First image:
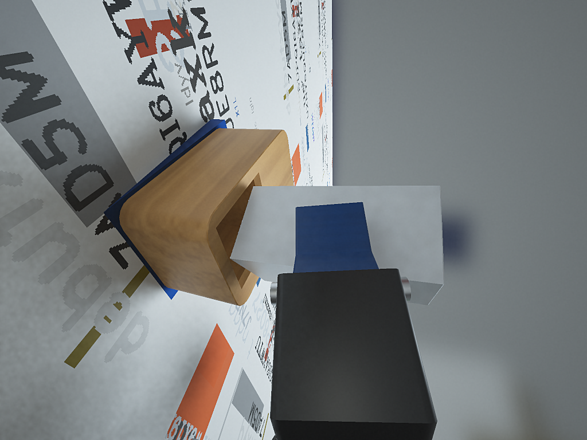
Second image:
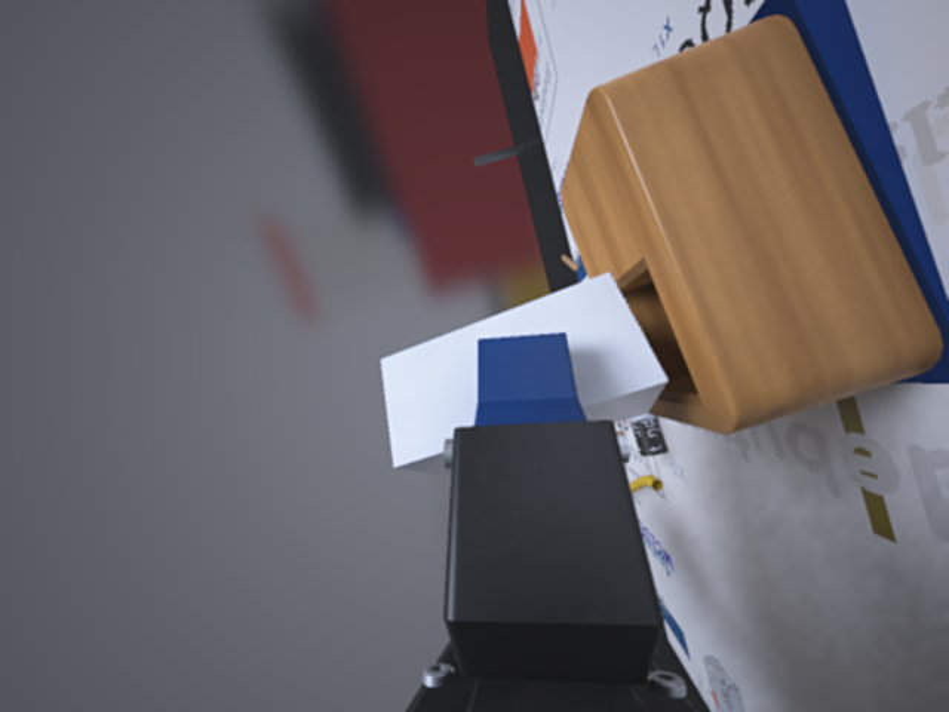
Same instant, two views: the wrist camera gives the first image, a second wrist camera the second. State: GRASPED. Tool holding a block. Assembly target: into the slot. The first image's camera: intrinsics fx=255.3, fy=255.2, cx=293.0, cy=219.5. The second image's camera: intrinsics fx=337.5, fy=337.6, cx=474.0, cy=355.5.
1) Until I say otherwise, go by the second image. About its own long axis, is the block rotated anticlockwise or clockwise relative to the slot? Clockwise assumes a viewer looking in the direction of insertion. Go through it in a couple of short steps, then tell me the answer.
Across its tip, its midline runs from (607, 302) to (657, 399)
Matched to the slot, that would run from (610, 295) to (651, 401)
So it's rolled about 22° anticlockwise
=> anticlockwise

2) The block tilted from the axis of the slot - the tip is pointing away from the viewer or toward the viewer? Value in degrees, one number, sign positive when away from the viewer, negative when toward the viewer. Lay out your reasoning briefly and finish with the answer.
If it were straight, the block would be seen about 70° from end-on
It's seen about 77° from end-on
Its back end leans 77 - 70 = 7° away from the viewer, so its tip points toward the viewer
=> -7

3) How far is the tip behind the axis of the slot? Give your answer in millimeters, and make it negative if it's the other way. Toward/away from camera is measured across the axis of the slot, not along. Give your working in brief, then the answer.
The second image: tip at (630, 347), slot at (641, 339)
The first image: tip at (258, 236), slot at (250, 230)
Let g be the gap along the axis, d the offset away from the second image's camera, and s the offset downward in the second image
s ≈ 1.0 mm
In the second image it looks 3.1 mm out along the axis: 0.93 g + 0.37 d = 3.1
In the first image it looks 3.8 mm out along the axis: 0.89 g - 0.34 d - 0.29 s = 3.8
Solving: g = 4.0 mm, d = -1.6 mm
=> -1.6
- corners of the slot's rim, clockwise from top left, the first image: (257, 178), (270, 231), (242, 282), (220, 228)
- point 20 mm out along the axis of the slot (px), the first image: (296, 237)
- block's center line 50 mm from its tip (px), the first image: (390, 246)
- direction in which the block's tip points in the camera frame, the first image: [-0.93, -0.05, 0.37]
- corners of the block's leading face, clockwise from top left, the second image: (610, 271), (669, 380), (648, 413), (605, 326)
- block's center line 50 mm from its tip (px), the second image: (453, 407)
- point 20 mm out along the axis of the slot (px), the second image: (568, 364)
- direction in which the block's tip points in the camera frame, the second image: [0.92, -0.34, -0.18]
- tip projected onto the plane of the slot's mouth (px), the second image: (645, 342)
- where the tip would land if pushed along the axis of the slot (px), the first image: (250, 234)

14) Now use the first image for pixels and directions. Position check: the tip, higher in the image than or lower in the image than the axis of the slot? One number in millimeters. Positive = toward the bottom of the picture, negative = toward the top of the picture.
1.9
